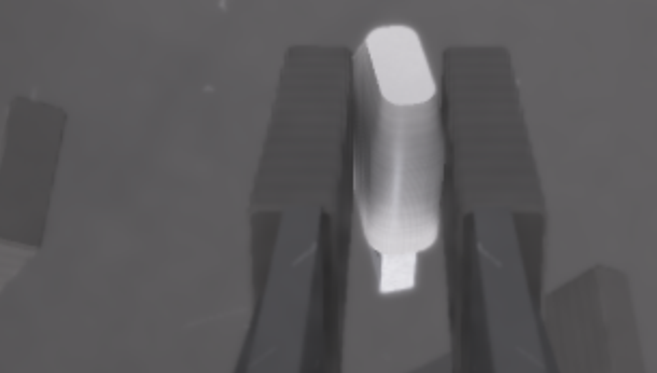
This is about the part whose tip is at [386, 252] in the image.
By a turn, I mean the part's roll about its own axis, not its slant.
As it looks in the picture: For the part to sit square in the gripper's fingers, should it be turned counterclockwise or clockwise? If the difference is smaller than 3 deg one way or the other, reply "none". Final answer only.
Clockwise

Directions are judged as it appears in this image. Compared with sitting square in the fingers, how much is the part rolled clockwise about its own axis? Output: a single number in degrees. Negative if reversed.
-13
